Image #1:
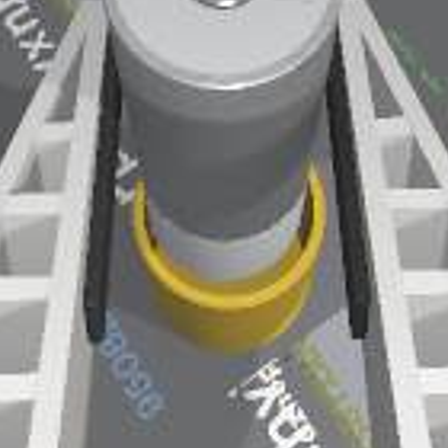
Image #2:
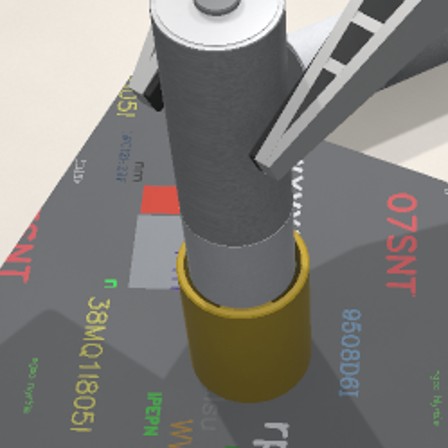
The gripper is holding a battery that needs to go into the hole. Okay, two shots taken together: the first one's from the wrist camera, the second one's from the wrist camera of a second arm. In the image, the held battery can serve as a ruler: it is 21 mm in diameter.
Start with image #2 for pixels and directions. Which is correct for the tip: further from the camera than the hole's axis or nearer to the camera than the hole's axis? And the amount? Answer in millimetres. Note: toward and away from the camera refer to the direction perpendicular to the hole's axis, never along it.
1 mm nearer
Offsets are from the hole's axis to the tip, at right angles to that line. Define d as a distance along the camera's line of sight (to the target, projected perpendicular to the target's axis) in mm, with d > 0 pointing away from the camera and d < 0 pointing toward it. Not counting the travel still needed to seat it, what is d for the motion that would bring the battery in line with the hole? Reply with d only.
1
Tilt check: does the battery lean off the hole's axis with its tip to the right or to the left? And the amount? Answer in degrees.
0°
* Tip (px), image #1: [225, 201]
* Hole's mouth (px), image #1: [228, 207]
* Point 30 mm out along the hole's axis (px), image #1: [228, 134]
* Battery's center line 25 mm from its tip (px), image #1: [224, 141]
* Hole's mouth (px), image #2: [242, 262]
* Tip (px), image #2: [242, 265]
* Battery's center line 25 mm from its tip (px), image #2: [234, 185]
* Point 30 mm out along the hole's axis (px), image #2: [233, 163]
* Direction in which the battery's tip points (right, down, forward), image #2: [-0.02, 0.51, 0.86]
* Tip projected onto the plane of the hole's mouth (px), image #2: [242, 265]
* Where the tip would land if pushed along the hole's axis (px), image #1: [225, 201]
